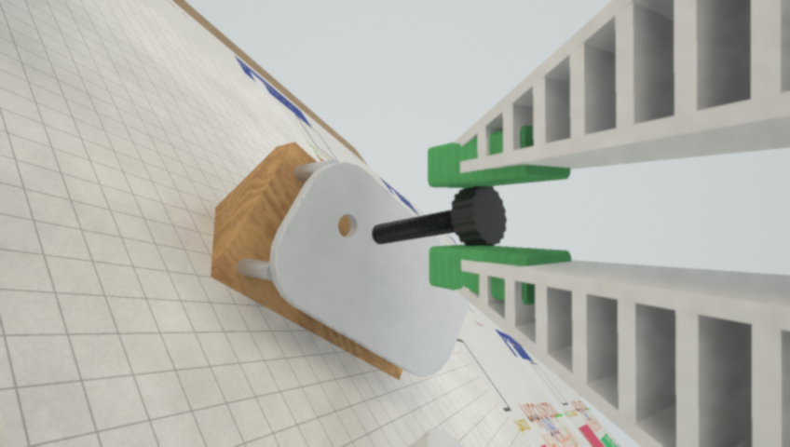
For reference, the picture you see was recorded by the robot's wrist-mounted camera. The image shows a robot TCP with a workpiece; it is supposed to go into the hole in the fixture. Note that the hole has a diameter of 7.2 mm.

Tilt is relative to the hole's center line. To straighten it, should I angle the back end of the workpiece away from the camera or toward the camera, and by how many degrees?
Toward the camera, 2 degrees

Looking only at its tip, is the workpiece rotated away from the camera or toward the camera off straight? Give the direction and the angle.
Toward the camera, 2°

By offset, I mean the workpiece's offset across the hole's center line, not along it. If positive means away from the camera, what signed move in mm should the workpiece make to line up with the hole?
-3 mm

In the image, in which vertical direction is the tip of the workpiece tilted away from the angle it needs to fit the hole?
Down

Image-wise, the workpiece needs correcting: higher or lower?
Higher
